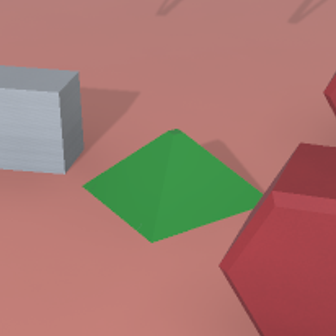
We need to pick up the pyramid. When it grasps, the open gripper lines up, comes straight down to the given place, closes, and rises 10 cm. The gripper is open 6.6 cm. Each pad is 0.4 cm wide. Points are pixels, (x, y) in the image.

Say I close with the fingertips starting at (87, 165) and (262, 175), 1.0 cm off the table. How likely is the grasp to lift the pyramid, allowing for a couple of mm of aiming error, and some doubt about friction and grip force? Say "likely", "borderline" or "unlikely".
unlikely
